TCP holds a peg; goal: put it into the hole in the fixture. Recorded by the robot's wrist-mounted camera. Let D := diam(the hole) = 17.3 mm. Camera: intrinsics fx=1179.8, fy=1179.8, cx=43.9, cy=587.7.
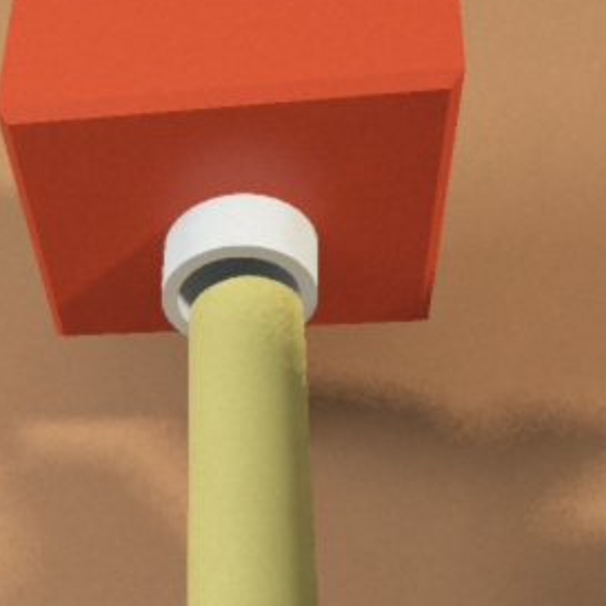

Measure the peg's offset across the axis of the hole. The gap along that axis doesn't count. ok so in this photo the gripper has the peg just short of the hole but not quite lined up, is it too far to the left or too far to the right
too far to the right
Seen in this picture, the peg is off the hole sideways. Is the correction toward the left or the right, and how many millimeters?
Toward the left, 1 mm
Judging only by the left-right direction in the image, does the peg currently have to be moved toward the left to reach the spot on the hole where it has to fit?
Yes
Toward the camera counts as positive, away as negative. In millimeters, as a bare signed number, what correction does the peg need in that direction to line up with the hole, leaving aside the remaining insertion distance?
-17
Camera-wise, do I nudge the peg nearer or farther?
farther
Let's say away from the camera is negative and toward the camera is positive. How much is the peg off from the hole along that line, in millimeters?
+17 mm
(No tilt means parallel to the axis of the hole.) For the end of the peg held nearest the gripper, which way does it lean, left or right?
right
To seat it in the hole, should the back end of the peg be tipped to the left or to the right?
left
